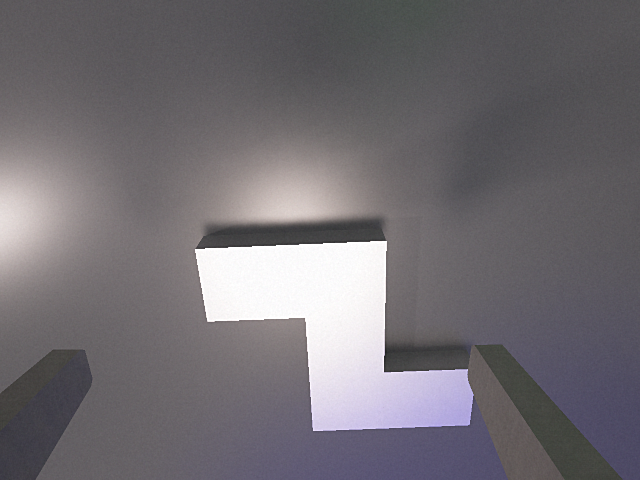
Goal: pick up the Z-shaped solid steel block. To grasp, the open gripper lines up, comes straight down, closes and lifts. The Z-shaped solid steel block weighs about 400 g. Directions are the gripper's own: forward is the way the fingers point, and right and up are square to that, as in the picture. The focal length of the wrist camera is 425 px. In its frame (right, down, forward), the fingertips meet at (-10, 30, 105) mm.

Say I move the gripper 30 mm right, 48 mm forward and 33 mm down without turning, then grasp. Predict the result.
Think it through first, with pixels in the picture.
Open fingertips: (249, 350) and (495, 347)
Their height above the table: 8 mm
Way in: clear.
The fingers overlap it by 4 mm from their tips.
Width at the pads: 28 mm
Once gripped, the pads press on it head-on.
Weight: about 400 g
Center of mass: (344, 336), 5 mm horizontally from the middle of where it's gripped
The pads can hold that.
Answer: It's held firmly, and lifts cleanly.

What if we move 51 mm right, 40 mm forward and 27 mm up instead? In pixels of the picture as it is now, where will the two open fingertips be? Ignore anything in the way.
(299, 207) and (601, 204)

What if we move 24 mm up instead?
(65, 280) and (482, 275)
